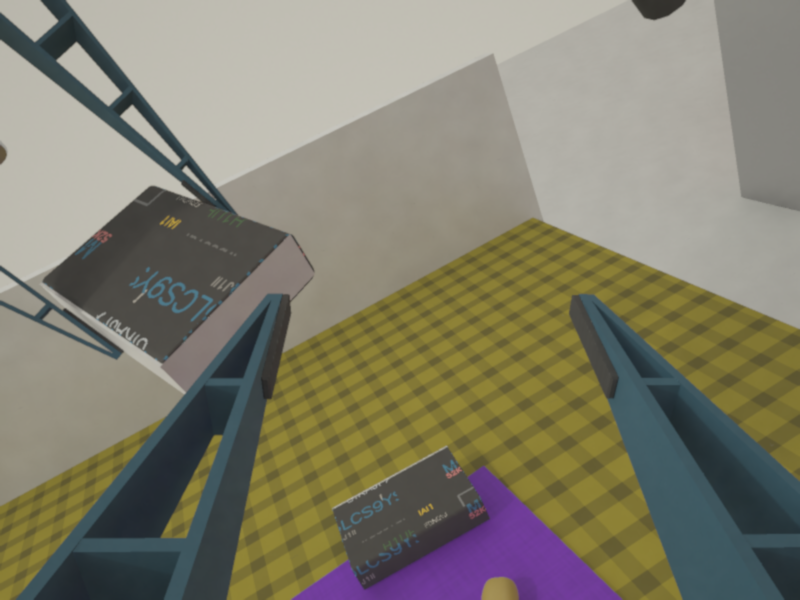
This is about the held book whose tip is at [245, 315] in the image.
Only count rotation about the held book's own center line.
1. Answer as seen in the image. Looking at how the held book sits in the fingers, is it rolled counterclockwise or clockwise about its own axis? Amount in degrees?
clockwise, 6°
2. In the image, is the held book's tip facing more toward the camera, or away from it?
toward
